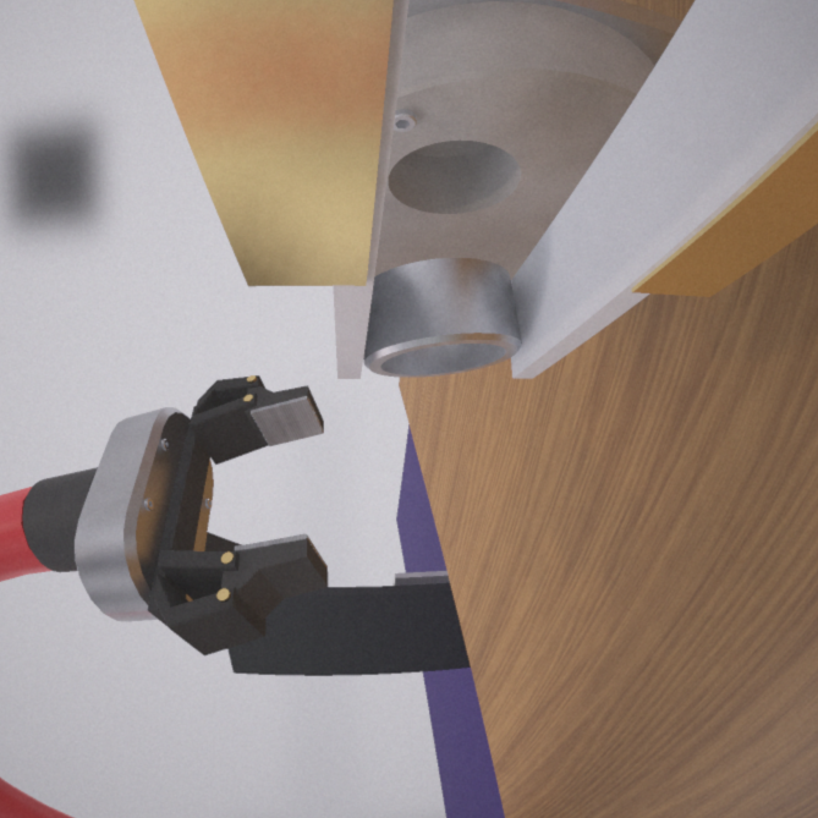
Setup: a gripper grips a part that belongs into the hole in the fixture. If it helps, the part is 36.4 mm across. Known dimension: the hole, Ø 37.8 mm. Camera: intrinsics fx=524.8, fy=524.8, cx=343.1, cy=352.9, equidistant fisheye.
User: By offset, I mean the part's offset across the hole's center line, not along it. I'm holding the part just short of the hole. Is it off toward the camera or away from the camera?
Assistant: It's off toward the camera.
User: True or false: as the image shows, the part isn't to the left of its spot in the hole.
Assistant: False
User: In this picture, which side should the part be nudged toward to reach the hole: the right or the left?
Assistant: It should be nudged toward the right.
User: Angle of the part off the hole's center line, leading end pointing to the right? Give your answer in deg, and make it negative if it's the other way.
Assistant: -4
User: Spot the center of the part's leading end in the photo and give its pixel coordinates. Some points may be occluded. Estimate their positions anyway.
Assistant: (434, 290)
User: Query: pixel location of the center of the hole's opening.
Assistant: (454, 181)
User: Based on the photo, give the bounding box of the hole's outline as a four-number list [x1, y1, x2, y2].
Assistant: [388, 140, 520, 214]
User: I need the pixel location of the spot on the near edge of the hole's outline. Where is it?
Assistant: (452, 140)
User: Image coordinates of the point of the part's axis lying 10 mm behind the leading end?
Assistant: (439, 330)
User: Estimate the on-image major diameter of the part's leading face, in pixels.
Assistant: 153
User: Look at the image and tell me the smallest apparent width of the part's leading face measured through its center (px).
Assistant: 54
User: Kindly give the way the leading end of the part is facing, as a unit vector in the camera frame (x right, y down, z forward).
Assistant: [-0.08, -0.97, 0.25]
